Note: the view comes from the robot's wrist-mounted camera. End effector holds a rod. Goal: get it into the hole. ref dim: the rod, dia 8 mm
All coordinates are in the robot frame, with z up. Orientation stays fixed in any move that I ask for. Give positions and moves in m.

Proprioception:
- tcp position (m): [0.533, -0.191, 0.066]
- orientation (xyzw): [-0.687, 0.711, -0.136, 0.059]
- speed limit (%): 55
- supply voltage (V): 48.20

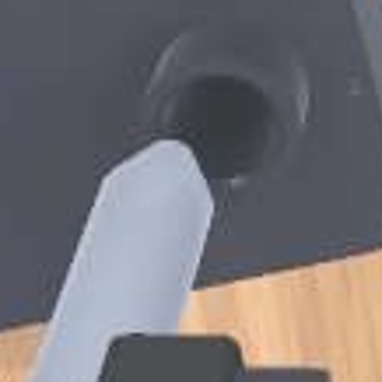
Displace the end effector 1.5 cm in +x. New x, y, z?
[0.548, -0.191, 0.066]
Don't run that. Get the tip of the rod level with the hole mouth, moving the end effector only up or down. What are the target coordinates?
[0.533, -0.191, 0.063]
